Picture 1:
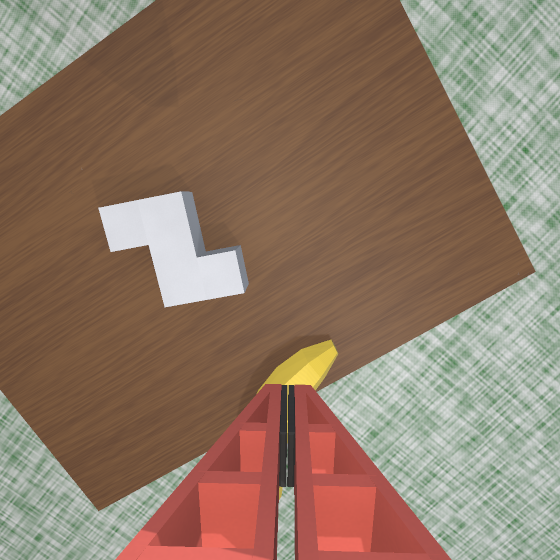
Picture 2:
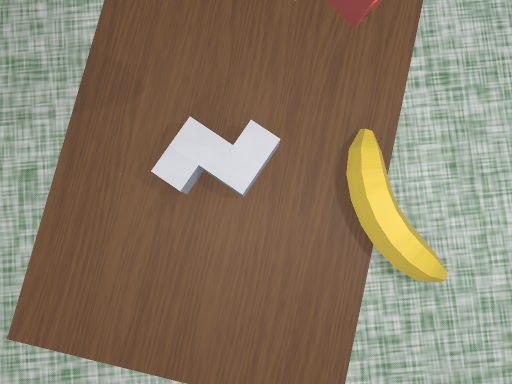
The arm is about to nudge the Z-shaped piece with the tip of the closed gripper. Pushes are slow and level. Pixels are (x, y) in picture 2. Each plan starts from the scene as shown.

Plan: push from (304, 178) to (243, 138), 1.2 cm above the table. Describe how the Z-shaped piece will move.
It slides, and turns counterclockwise by about 20° (seen from above).

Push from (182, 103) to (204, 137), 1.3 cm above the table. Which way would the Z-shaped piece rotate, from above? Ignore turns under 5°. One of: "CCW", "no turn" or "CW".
no turn

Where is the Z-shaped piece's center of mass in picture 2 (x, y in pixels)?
(217, 158)

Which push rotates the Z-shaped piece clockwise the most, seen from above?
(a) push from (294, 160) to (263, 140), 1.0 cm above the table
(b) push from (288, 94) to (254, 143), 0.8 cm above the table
(b)
